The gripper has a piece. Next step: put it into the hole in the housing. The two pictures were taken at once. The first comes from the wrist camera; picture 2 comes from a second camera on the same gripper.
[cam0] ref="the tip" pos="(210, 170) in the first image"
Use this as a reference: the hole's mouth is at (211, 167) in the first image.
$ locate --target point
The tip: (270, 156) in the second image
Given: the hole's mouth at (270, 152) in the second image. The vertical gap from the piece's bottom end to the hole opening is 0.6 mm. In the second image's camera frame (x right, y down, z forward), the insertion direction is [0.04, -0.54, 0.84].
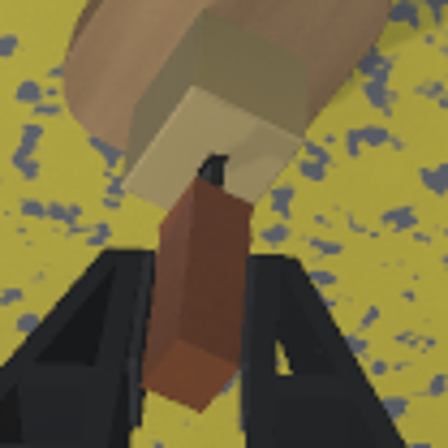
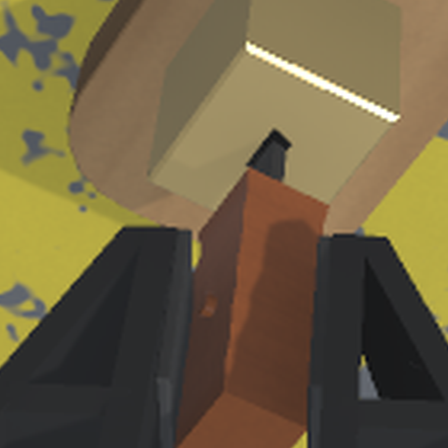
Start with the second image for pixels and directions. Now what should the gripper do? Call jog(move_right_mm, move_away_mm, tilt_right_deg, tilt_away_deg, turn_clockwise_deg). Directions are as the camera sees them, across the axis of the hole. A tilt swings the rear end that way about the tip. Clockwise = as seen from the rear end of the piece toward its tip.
jog(0.0, 0.0, 0, 0, 0)
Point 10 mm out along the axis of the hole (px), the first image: (204, 226)
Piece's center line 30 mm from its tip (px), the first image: (190, 370)
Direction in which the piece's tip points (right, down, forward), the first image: [0.04, -0.55, 0.84]
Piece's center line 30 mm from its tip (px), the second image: (240, 432)
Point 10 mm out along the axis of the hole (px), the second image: (262, 233)
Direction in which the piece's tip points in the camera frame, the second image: [0.05, -0.55, 0.84]
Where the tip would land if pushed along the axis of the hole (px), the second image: (270, 152)
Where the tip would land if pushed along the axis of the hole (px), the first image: (211, 167)
